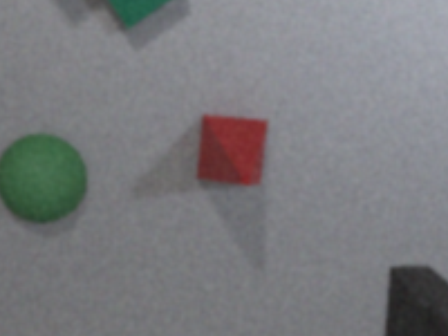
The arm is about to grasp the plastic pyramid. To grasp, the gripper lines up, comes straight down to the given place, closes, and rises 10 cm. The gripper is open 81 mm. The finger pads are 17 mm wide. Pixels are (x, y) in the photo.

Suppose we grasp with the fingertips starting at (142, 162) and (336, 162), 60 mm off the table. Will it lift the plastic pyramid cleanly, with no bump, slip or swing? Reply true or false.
true
